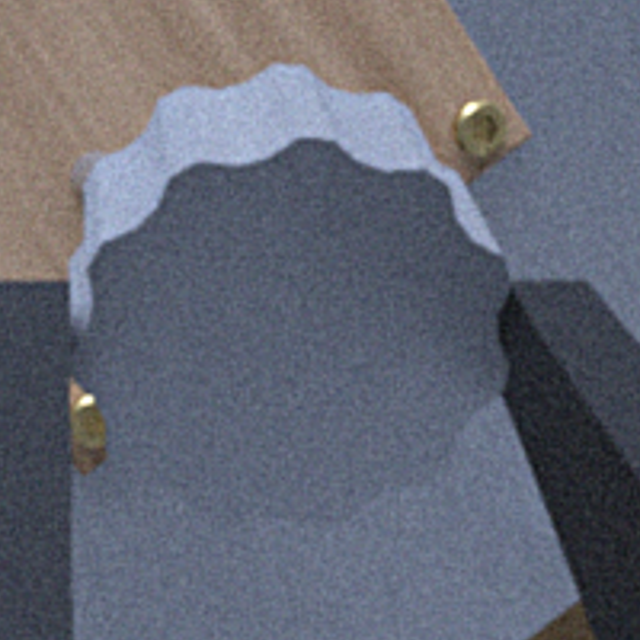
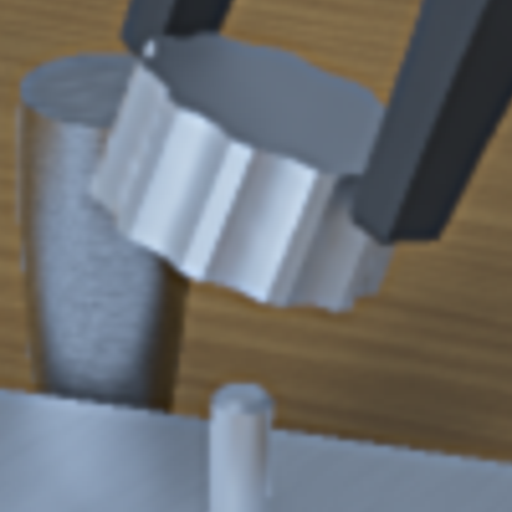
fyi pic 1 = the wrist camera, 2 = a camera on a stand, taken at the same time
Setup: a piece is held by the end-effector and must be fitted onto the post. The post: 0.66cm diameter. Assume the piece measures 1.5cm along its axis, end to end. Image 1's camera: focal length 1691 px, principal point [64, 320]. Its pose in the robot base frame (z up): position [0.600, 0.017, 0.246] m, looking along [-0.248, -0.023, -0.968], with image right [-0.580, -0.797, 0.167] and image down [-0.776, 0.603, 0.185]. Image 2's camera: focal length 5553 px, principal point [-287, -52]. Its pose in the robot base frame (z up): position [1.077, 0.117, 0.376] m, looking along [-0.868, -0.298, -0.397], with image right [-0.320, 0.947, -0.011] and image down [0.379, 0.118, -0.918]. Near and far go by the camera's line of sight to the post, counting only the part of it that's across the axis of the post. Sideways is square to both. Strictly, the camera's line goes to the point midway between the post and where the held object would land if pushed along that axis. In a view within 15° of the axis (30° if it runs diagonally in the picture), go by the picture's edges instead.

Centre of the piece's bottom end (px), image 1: [268, 256]
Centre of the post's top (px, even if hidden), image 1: [194, 232]
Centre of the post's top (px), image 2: [242, 393]
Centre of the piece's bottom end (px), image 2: [234, 232]
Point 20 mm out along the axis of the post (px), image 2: [247, 225]
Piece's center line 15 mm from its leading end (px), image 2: [283, 109]
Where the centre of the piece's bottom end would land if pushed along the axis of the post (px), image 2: [229, 389]
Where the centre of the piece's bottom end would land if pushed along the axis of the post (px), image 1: [210, 226]

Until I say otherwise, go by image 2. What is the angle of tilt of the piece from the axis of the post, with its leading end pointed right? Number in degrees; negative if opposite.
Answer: -19

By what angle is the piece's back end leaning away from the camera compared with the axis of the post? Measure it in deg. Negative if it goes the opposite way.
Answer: 4

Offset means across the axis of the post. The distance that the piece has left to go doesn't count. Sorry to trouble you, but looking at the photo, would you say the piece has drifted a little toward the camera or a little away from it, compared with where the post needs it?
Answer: away

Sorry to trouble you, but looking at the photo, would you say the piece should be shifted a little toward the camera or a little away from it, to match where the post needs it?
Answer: toward

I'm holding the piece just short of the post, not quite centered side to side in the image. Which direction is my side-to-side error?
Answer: Leftward.

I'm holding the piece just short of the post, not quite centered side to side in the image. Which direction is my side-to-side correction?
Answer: Rightward.

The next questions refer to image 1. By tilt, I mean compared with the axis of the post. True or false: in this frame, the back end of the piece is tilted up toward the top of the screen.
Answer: False

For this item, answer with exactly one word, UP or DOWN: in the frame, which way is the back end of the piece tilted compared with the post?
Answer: DOWN
